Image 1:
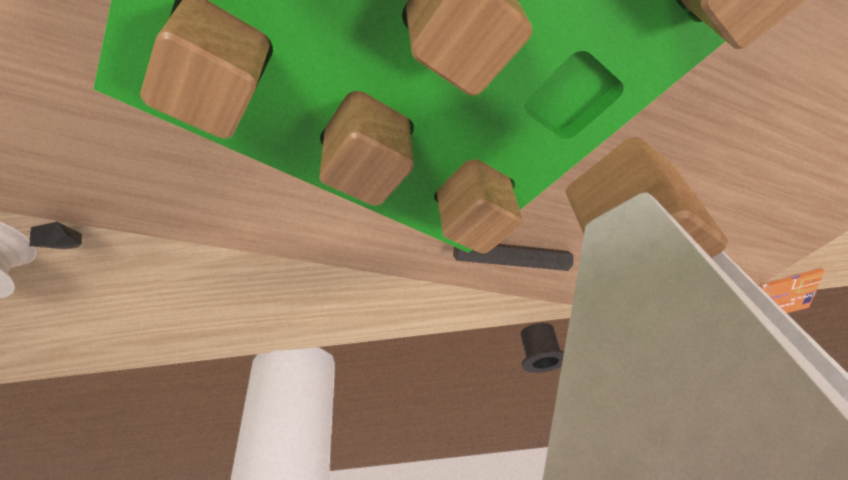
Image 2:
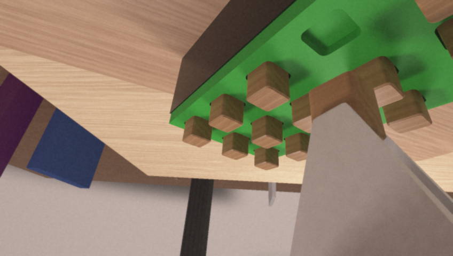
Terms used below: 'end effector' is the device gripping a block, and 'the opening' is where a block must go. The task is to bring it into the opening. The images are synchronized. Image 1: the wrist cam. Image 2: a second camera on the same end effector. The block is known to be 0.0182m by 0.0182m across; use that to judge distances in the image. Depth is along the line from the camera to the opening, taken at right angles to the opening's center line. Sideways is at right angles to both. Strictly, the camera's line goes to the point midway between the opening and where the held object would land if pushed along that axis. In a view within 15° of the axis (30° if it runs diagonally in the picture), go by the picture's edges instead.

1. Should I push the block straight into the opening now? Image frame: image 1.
Yes. It's lined up and straight, so guide it straight in.

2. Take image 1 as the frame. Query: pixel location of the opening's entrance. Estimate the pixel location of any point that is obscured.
(573, 98)

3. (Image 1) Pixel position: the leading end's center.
(619, 179)

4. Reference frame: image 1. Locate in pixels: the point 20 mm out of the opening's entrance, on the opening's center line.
(599, 145)

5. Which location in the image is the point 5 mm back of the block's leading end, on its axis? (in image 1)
(628, 195)

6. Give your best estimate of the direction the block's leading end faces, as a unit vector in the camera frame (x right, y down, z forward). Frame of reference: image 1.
[-0.08, -0.76, 0.65]

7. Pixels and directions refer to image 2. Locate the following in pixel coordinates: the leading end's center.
(340, 90)

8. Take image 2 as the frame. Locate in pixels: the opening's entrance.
(330, 34)

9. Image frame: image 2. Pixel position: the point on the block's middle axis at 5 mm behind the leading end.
(342, 100)

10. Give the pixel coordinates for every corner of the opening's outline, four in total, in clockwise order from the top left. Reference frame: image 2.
(297, 36), (339, 5), (364, 32), (323, 58)

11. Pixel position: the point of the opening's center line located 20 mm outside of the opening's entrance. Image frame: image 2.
(336, 68)

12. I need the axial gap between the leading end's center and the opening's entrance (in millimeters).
32

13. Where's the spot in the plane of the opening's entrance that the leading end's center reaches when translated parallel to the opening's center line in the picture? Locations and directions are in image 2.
(329, 34)

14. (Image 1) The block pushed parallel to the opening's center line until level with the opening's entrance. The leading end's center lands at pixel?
(574, 99)
